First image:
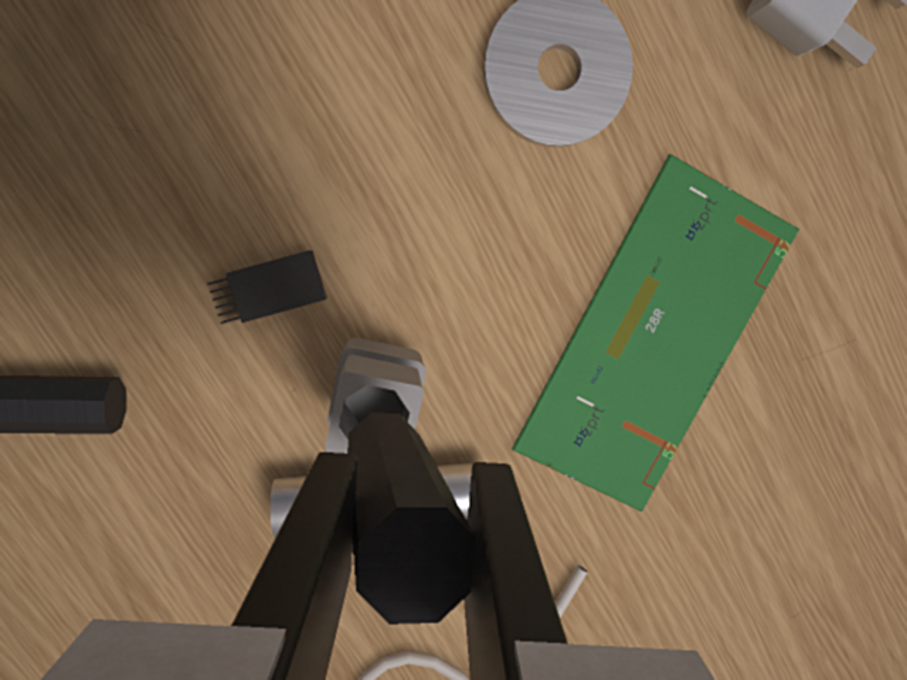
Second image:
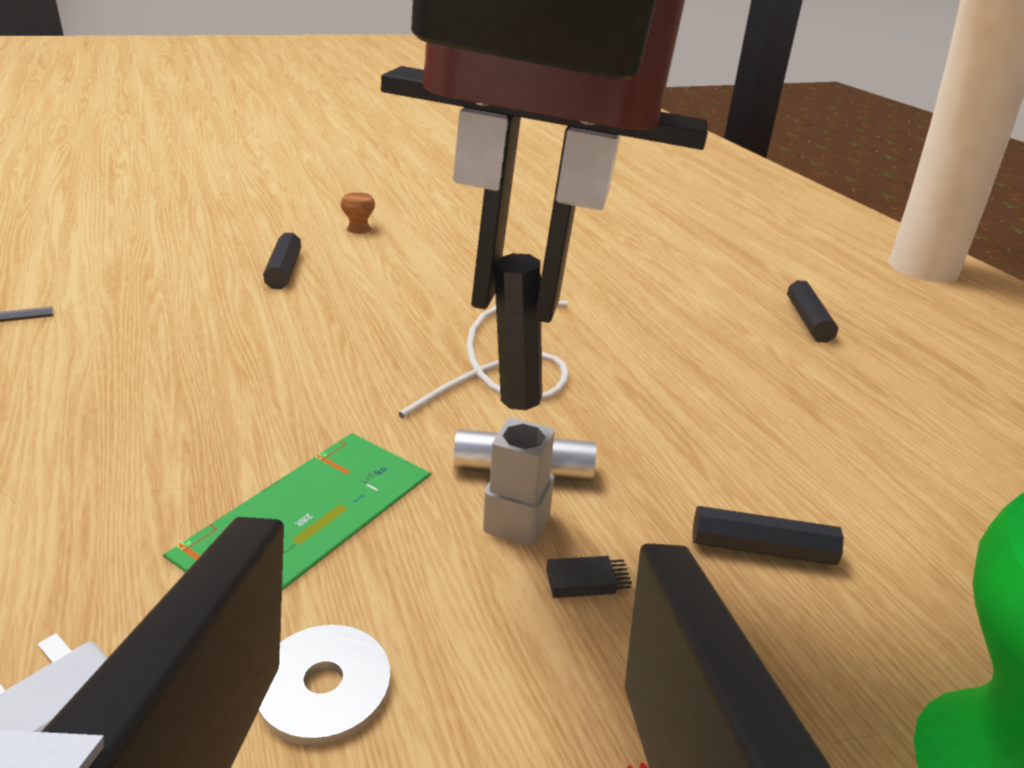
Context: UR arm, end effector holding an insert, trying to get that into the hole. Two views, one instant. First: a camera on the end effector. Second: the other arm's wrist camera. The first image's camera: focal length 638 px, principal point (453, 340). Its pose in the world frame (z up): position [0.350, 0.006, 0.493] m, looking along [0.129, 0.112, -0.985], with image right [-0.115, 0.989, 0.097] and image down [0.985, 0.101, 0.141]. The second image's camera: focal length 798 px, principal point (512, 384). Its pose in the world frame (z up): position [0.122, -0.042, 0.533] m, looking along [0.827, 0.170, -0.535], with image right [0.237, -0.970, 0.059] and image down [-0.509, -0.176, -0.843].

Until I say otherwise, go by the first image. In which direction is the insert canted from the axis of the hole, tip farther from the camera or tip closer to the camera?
Farther

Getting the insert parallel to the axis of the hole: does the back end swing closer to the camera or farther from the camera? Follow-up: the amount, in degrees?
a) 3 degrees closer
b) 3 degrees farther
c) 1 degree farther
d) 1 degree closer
b

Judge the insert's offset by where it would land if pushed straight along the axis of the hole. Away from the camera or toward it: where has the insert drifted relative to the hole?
Away from it

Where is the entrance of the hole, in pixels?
(374, 419)

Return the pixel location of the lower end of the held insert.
(383, 448)

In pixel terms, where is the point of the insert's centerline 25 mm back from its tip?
(393, 481)

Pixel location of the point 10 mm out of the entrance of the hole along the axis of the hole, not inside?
(373, 430)

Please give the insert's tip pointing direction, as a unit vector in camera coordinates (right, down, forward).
[-0.18, -0.09, 0.98]

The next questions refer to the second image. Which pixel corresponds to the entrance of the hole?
(524, 436)

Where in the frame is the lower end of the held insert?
(521, 398)

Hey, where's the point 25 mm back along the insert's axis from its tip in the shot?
(519, 347)

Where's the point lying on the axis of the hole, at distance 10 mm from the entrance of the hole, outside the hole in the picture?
(525, 416)

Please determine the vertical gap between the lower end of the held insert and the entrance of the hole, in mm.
18

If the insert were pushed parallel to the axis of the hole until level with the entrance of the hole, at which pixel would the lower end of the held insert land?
(518, 432)

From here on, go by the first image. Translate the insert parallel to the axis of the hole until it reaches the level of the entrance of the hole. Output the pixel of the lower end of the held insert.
(384, 427)

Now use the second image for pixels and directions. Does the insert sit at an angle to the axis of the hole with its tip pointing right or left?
Right
